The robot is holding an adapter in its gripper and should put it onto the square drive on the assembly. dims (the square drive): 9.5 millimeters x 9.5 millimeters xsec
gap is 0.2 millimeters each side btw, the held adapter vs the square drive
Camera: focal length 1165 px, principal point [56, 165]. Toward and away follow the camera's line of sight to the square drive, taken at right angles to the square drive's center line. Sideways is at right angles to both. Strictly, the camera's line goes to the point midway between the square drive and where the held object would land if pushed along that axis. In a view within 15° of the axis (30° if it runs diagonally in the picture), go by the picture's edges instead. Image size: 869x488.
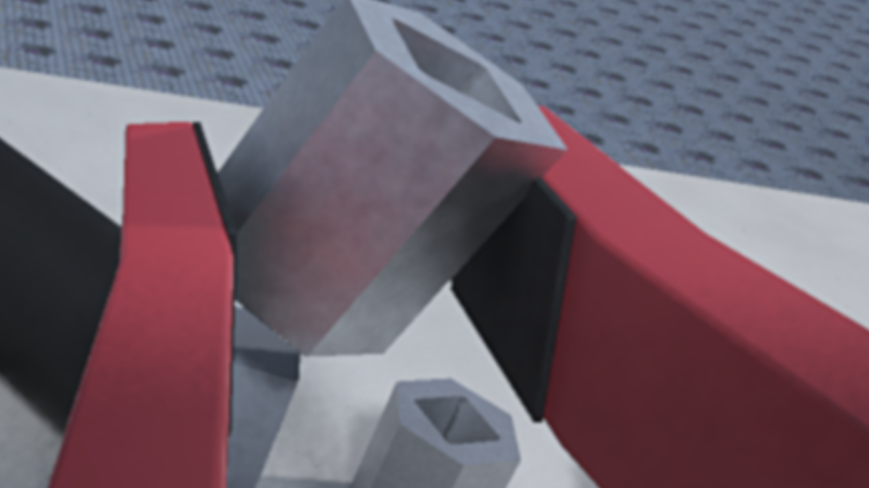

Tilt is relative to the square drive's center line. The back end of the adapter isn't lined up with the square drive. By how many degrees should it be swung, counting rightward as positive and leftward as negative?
-16°
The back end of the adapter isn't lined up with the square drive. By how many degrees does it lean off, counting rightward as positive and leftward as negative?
+16°
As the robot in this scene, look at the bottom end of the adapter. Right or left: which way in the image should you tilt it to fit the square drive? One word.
right
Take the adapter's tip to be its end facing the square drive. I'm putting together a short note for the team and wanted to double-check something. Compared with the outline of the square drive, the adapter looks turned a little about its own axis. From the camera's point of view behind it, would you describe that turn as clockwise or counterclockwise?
Counterclockwise
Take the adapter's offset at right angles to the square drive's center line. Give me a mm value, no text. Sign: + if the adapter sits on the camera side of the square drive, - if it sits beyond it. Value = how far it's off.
5.1
